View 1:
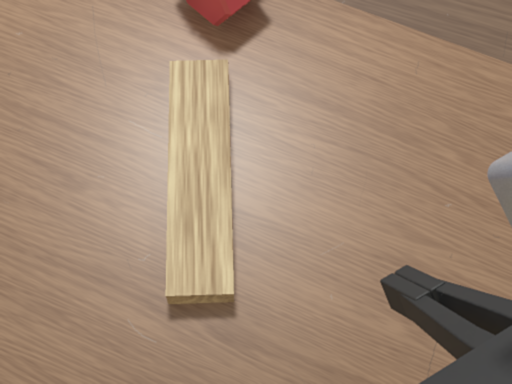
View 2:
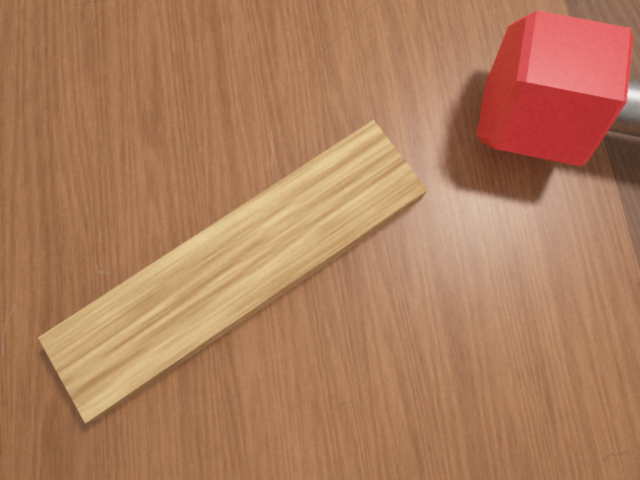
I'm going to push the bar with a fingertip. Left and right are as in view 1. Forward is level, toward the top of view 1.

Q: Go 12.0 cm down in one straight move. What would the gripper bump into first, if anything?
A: The table
